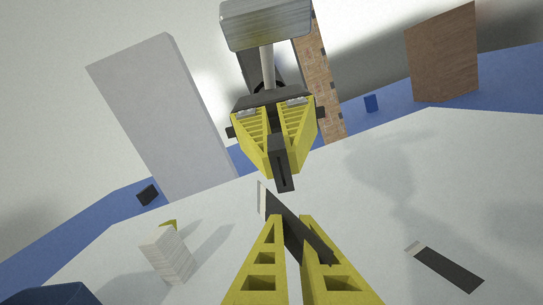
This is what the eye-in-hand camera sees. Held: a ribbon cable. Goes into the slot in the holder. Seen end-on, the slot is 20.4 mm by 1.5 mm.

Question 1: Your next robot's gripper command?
Swing the ribbon cable's back end 28° left and 8° farther from the camera, pivoting on its leading end. Roll it 17° counterclockwise, as seen from its back end. Shift the ribbon cable 14.0 mm right and 11.4 mm closer to the camera. Then guide it straight in.
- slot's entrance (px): (281, 172)
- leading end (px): (257, 196)
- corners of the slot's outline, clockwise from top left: (276, 157), (279, 156), (286, 186), (283, 186)
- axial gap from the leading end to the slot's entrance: 5.8 mm
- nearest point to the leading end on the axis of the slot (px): (282, 178)
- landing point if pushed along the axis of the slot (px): (258, 189)
